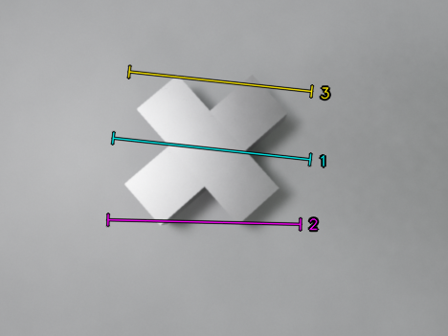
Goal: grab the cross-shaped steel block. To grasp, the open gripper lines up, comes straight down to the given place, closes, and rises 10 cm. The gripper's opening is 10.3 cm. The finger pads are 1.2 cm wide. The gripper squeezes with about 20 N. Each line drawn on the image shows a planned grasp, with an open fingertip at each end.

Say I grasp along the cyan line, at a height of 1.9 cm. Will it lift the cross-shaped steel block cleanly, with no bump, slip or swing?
Yes
